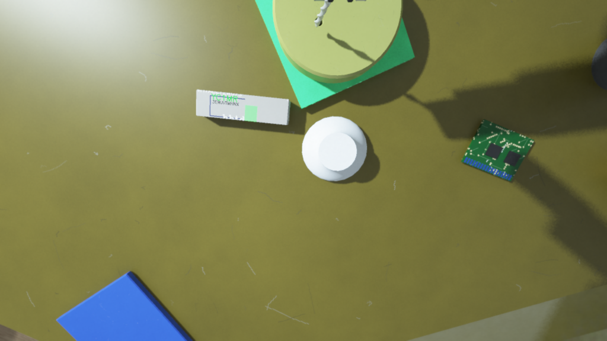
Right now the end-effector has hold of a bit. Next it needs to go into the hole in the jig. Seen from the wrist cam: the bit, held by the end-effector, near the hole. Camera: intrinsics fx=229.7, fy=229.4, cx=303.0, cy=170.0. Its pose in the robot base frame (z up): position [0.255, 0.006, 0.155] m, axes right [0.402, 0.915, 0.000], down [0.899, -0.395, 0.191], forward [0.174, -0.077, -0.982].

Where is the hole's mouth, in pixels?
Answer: (319, 21)
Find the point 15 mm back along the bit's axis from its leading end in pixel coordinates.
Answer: (322, 11)
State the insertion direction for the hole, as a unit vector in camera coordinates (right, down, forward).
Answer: [0.00, -0.19, 0.98]
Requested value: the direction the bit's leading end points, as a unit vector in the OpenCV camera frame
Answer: [-0.13, -0.25, 0.96]
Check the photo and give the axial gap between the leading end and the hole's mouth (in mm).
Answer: 5.4
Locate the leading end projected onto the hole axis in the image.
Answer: (319, 17)
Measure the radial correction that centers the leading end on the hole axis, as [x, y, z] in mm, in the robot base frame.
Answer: [-2.3, 2.9, 0.0]
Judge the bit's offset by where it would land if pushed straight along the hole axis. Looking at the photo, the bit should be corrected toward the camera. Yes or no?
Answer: No
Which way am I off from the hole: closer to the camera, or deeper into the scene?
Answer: Closer to the camera.
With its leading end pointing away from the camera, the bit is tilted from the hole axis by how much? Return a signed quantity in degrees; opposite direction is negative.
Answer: 2.4
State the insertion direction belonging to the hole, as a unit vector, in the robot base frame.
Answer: [0.00, 0.00, -1.00]
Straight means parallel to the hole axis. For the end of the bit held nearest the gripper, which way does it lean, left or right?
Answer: right
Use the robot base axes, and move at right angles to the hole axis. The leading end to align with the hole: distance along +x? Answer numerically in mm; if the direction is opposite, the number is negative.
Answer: -2.3
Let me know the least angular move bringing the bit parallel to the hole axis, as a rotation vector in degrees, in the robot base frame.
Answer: [5, -6, 0]
